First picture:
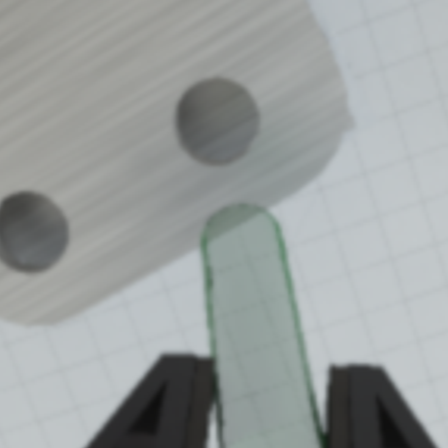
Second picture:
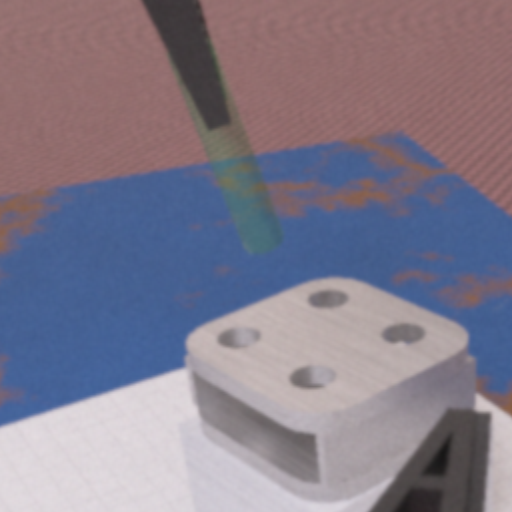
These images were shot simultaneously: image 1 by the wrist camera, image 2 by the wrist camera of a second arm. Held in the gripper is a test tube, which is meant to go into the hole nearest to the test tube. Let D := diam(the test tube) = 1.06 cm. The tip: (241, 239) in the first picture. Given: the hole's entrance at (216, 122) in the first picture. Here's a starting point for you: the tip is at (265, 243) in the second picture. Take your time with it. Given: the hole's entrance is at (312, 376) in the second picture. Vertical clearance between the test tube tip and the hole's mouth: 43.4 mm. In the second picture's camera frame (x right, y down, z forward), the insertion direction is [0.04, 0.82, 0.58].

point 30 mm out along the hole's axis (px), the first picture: (206, 150)
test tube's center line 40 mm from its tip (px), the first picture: (265, 406)
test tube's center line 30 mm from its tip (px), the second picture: (223, 135)
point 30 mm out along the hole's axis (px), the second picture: (302, 278)
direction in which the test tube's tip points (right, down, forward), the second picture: [0.24, 0.70, 0.67]
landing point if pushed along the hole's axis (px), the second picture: (283, 390)
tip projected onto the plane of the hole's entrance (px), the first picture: (249, 181)
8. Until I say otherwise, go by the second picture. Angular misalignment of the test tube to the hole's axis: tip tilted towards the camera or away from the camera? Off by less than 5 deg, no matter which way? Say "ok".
away
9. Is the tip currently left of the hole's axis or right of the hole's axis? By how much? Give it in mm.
left, 9 mm
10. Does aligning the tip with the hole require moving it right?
yes
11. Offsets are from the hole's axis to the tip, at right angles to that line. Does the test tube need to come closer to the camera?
No.
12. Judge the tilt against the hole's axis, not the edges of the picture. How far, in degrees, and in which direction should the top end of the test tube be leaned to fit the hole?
13° to the right
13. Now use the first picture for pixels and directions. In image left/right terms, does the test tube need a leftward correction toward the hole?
Yes
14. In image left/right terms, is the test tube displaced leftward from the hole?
No
